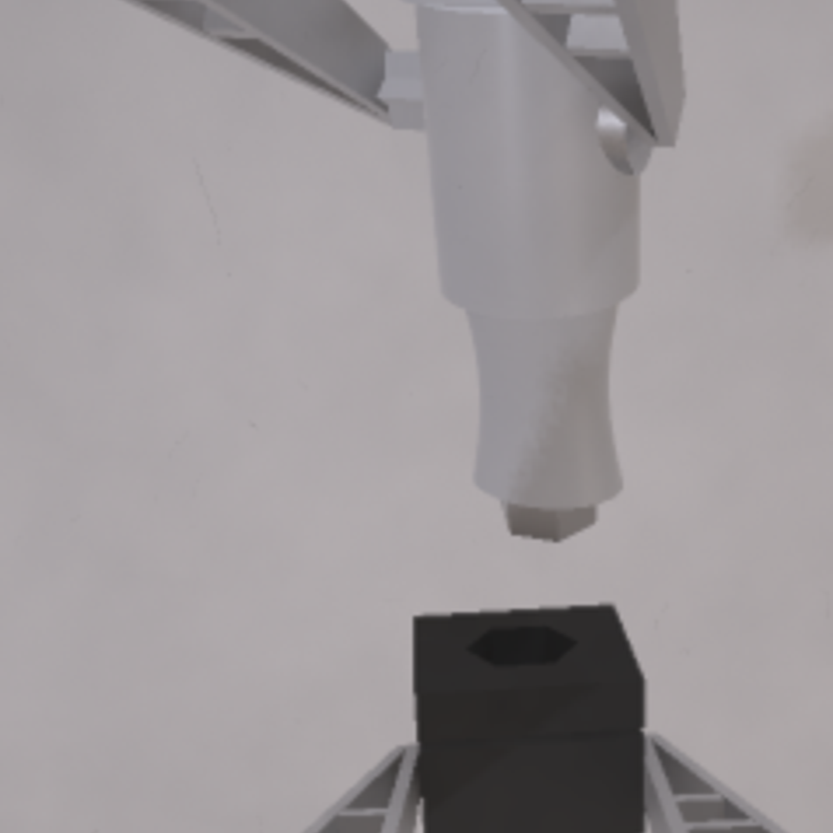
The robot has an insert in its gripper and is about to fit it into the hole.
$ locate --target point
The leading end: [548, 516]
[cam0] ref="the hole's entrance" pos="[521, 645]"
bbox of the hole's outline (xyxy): [468, 625, 575, 666]
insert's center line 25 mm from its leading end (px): [541, 340]
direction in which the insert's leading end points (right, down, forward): [0.05, 0.82, 0.57]
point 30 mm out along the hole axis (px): [514, 430]
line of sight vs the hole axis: 67°
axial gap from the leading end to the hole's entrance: 18.2 mm
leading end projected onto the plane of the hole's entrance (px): [552, 644]
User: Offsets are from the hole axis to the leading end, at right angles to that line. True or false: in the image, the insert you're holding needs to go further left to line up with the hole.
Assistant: True
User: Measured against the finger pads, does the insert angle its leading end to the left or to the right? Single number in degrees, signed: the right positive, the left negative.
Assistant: 0
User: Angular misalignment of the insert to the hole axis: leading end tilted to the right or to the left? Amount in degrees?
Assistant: 1° right
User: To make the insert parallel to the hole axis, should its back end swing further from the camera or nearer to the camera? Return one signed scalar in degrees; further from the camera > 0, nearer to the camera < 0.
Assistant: +15
